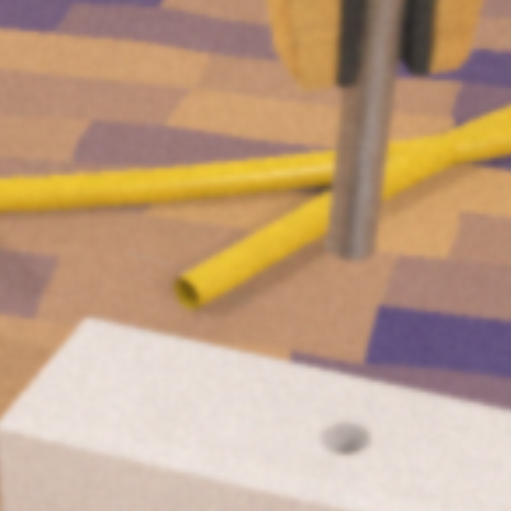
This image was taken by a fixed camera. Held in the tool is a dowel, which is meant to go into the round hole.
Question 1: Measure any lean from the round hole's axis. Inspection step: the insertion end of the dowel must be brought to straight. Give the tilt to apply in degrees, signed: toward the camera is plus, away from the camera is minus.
3°
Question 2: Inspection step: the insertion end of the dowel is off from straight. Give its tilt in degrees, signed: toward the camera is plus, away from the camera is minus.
-3°
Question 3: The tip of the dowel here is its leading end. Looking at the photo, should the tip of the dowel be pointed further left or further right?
It should be pointed further right.
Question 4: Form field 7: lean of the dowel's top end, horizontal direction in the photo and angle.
Right, 4°
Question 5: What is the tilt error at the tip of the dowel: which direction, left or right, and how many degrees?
Left, 4°
